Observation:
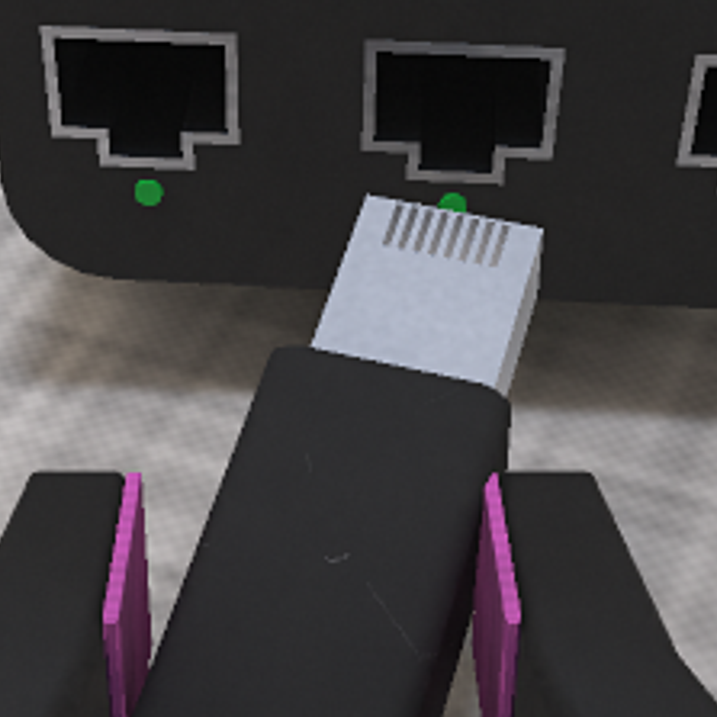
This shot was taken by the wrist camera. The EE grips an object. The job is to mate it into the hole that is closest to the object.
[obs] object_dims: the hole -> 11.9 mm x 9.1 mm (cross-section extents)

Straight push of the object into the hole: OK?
No. Tilt the object's tail end 13° right and 16° to the near side, pivoting on its tip. Shift the object 2.9 mm to the near side. Then slide it straight in.
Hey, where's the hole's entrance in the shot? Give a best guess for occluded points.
[460, 100]
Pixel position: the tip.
[454, 243]
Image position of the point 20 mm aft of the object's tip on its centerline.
[370, 492]
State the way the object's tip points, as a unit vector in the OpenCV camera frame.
[0.29, -0.85, 0.45]
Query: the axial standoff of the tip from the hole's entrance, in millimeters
13.1 mm
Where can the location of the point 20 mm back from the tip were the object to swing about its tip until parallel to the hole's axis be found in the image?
[449, 440]
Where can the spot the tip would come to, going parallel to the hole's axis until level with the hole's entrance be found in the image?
[457, 138]
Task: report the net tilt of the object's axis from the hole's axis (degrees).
21°
